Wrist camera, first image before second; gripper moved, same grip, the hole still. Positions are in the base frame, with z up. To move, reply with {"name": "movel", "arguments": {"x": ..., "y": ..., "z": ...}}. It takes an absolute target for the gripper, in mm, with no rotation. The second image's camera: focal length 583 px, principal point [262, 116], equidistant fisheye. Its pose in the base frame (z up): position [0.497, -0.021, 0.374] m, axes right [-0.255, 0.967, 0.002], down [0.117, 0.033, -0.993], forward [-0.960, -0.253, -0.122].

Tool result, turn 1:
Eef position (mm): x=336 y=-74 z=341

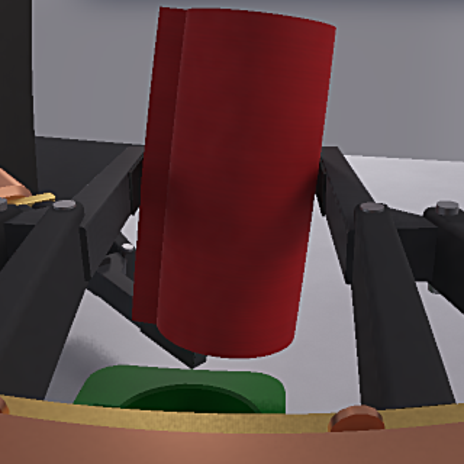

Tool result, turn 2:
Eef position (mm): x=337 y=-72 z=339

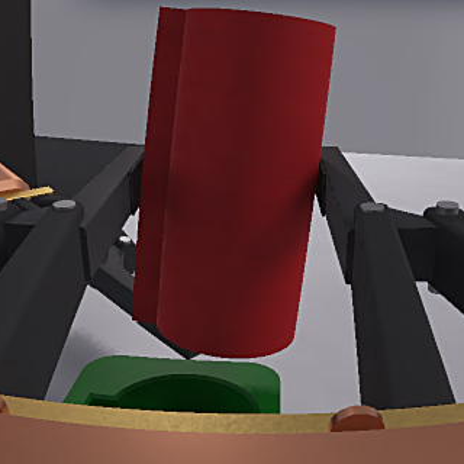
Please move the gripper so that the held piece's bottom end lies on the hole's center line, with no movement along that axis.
{"name": "movel", "arguments": {"x": 361, "y": -77, "z": 339}}
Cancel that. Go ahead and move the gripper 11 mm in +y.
{"name": "movel", "arguments": {"x": 337, "y": -61, "z": 339}}
